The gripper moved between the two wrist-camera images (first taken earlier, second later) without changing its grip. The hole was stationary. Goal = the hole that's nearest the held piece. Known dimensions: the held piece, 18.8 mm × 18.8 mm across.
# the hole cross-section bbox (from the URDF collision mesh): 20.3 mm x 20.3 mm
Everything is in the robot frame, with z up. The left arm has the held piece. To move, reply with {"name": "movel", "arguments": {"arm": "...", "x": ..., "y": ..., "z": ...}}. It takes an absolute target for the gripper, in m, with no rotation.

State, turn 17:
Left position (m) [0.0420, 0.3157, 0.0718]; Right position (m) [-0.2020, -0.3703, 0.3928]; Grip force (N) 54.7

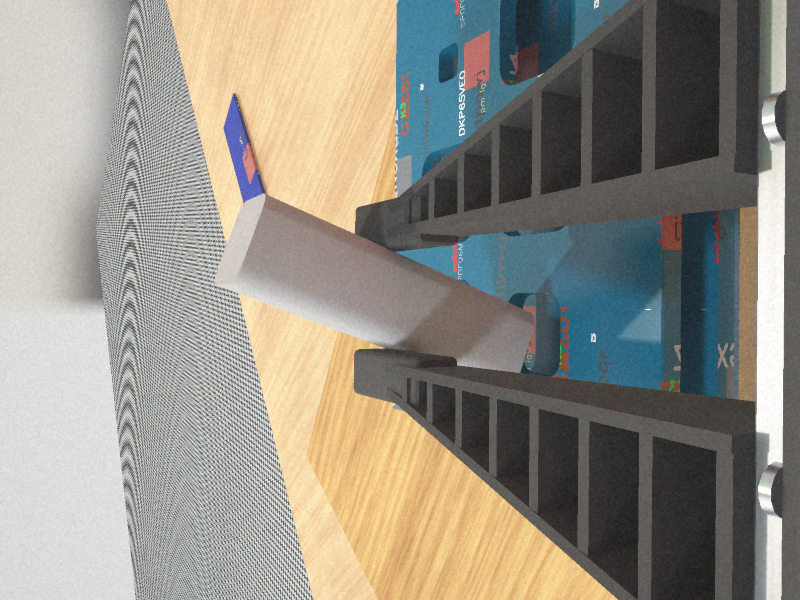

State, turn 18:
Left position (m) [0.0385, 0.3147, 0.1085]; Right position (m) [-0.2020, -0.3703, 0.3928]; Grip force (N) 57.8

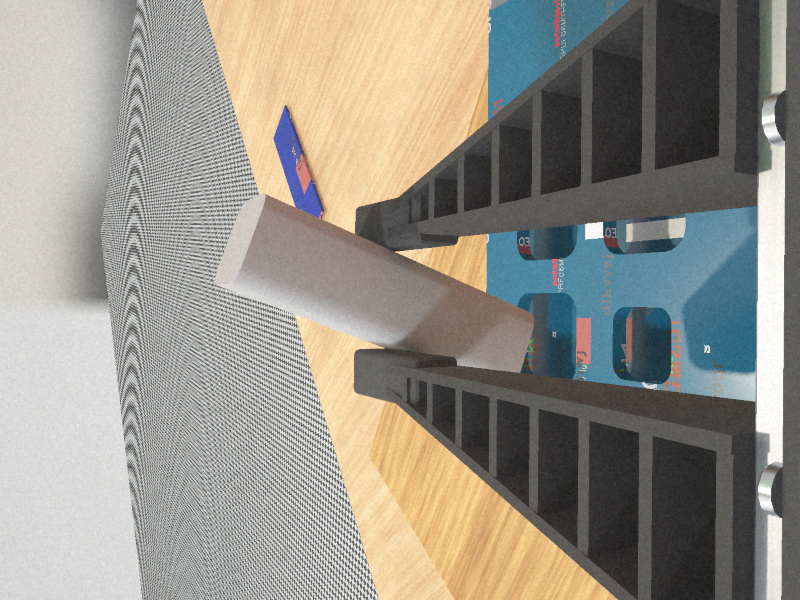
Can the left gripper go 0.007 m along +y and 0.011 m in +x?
{"name": "movel", "arguments": {"arm": "left", "x": 0.0495, "y": 0.3217, "z": 0.1085}}

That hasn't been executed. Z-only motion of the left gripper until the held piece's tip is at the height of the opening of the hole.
{"name": "movel", "arguments": {"arm": "left", "x": 0.0385, "y": 0.3147, "z": 0.0623}}
